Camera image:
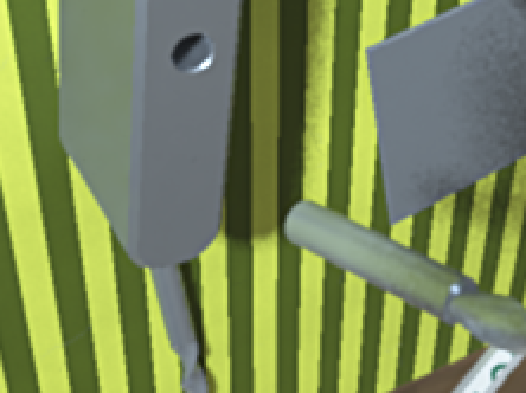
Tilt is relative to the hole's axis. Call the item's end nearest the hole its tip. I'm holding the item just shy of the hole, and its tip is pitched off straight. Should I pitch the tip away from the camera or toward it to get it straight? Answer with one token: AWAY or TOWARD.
TOWARD

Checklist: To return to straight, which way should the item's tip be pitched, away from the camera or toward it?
The tip should be pitched 6° toward the camera.

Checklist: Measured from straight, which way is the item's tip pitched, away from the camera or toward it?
The tip is pitched 6° away from the camera.

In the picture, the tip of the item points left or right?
left

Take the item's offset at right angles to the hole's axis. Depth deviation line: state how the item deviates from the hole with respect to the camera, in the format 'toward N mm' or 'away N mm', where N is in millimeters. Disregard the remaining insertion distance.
away 1.2 mm

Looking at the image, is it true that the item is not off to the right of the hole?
Yes
